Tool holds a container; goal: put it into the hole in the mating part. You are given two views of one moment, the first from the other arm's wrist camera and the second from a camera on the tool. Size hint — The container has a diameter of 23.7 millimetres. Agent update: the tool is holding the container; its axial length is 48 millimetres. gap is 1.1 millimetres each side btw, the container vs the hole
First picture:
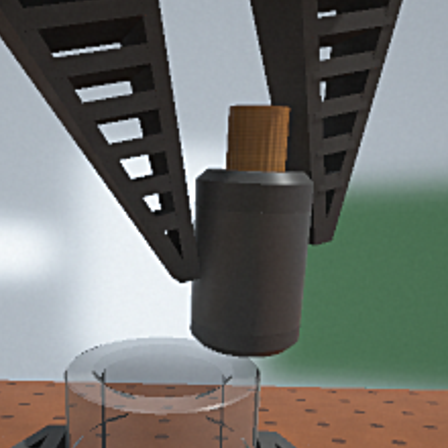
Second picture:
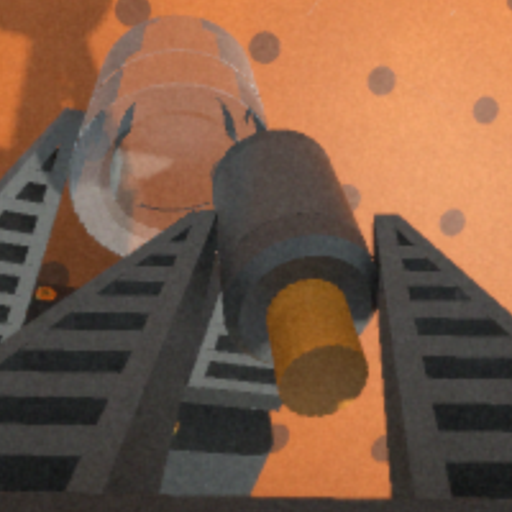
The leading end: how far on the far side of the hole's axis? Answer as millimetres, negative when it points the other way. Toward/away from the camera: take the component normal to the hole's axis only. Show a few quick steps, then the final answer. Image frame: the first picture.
The first picture: leading end at (243, 340), hole at (163, 367)
The second picture: leading end at (272, 177), hole at (177, 178)
Let g be the gap along the axis, d the offset away from the first picture's camera, and s the offset to the right in the first picture
s ≈ 16.9 mm
In the first picture it looks 6.0 mm out along the axis: 0.93 g + 0.37 d - 0.03 s = 6.0
In the second picture it looks 0.7 mm out along the axis: 0.49 g - 0.83 d + 0.27 s = 0.7
Solving: g = 4.2 mm, d = 7.1 mm
Answer: 7.1
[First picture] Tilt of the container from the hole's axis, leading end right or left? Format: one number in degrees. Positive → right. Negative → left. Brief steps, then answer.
Leading end at (243, 340)
30 mm back along its center line: (252, 202)
If it were straight, that would be at (250, 202)
The difference has a component of 2.0 px right
At about 4.88 px/mm, that's 2.0 / 4.88 = 0.4 mm
Its rear end leans asin(0.4 / 30) = 1° that way, so its leading end points left
Answer: -1
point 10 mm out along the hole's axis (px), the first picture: (164, 321)
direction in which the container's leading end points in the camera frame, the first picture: [-0.04, 0.97, 0.25]
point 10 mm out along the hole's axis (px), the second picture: (177, 206)
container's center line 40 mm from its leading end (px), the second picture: (311, 331)
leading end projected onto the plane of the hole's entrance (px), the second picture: (269, 167)
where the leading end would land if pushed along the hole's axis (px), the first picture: (242, 358)
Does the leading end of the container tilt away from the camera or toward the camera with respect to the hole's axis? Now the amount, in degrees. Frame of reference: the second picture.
toward, 2 deg
